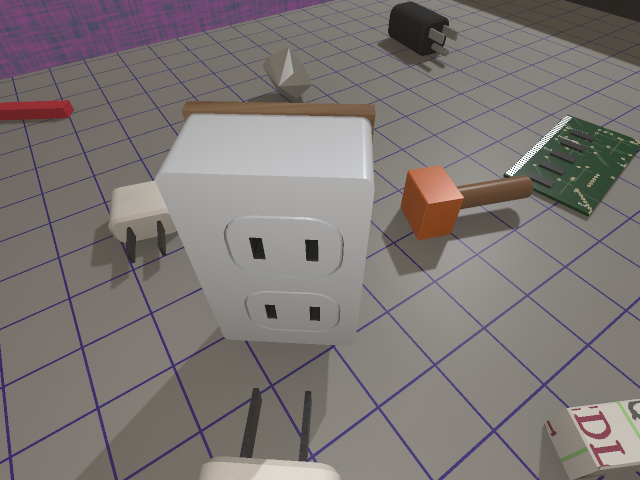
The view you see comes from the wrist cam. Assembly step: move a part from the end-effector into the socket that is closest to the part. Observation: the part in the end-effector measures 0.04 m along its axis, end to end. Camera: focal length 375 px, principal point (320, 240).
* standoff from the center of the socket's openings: 23.0 mm
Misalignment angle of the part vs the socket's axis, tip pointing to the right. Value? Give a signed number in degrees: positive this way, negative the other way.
1
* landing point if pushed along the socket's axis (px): (293, 313)
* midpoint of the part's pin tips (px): (283, 394)
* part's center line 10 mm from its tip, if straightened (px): (277, 438)
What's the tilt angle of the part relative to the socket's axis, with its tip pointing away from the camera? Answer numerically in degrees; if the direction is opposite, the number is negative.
5
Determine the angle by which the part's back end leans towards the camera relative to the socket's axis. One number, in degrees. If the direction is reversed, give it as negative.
5
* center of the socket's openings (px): (292, 312)
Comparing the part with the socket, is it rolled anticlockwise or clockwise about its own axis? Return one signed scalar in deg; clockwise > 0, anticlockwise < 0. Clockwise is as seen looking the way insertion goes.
0
